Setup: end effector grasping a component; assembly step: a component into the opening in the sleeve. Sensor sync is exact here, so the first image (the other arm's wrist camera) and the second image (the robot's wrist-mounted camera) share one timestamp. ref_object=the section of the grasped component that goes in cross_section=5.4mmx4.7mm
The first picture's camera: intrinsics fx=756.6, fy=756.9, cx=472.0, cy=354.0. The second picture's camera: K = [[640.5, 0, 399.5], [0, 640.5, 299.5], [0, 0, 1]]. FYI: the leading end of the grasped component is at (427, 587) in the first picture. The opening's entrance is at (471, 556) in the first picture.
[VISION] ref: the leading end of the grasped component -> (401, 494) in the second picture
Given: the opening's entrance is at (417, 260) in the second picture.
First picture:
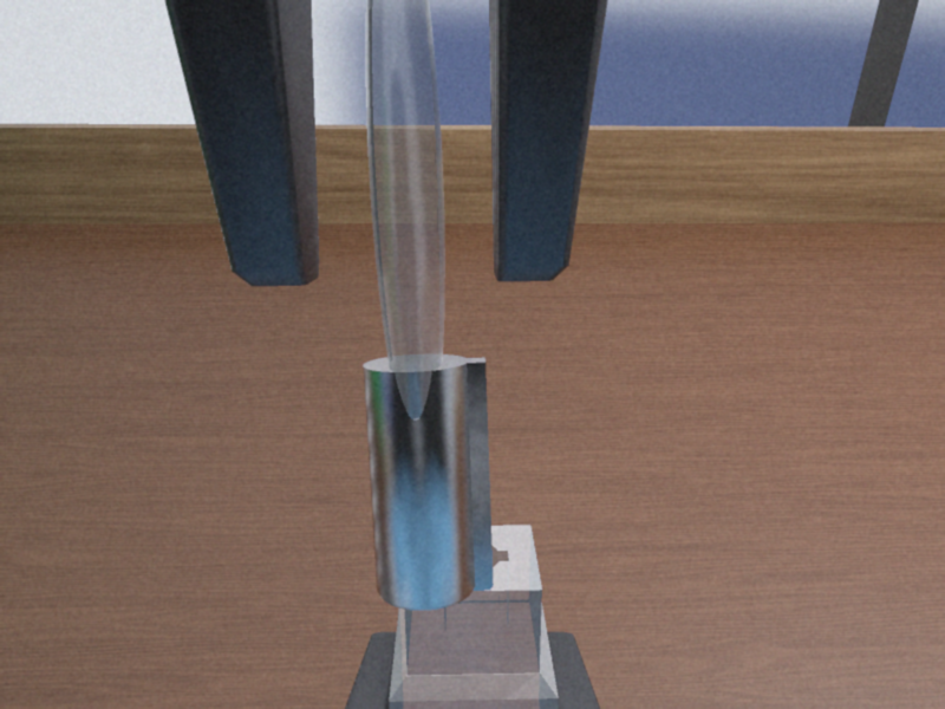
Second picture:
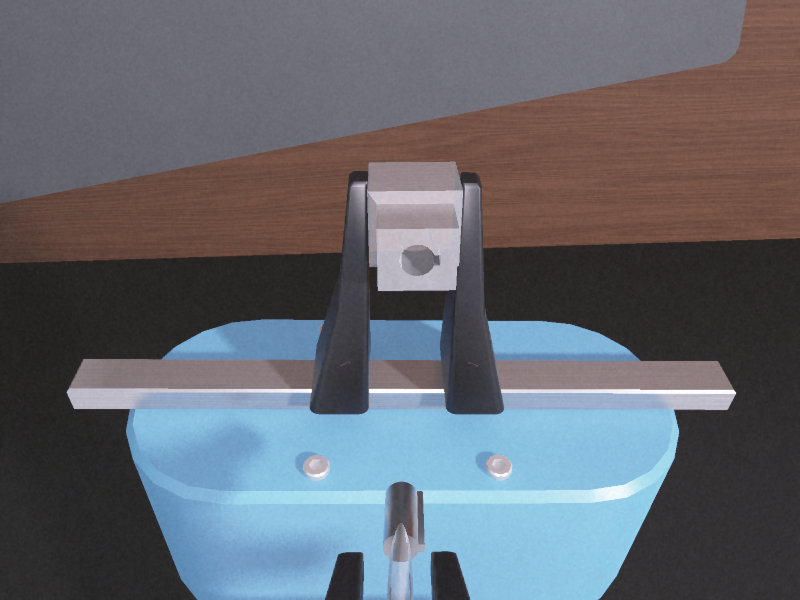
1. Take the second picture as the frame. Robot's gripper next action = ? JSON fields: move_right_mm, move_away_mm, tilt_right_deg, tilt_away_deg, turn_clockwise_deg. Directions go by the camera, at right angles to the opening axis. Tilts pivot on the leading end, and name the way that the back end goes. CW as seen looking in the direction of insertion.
{"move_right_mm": 4.0, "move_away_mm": -28.5, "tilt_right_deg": 1, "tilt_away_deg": 10, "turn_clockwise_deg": 0}
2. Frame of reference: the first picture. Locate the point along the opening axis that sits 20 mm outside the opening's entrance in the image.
(470, 344)
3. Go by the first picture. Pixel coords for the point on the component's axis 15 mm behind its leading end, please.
(411, 262)
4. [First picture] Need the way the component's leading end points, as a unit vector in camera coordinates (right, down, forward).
[0.04, 0.99, 0.16]
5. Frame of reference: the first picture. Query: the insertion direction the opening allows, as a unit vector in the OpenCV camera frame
[0.00, 0.95, 0.32]
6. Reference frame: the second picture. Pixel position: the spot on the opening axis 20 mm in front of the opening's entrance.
(424, 342)
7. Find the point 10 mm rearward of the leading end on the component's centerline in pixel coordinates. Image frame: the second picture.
(400, 544)
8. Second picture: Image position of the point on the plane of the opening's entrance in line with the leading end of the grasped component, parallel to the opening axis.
(399, 411)
